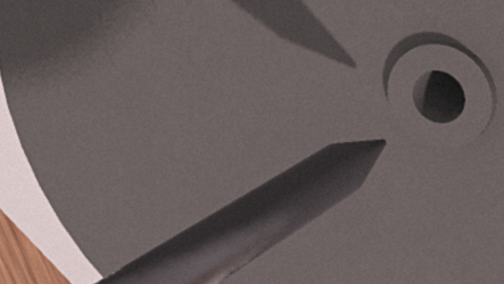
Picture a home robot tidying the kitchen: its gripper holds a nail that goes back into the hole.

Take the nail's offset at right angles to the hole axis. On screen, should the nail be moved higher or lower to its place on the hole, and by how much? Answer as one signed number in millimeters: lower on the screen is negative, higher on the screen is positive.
+2.9 mm
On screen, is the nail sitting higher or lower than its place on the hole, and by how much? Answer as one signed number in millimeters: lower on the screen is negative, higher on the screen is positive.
-2.9 mm
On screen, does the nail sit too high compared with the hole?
No
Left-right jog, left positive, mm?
-2.9 mm
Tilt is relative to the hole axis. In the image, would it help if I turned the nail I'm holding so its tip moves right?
No
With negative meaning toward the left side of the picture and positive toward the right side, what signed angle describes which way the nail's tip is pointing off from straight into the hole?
+9°
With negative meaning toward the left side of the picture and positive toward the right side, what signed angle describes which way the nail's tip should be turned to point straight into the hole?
-9°
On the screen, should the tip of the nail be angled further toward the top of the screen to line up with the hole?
No
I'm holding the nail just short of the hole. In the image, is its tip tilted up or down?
Up
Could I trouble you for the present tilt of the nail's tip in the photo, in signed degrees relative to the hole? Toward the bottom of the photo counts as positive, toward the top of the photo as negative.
-2°
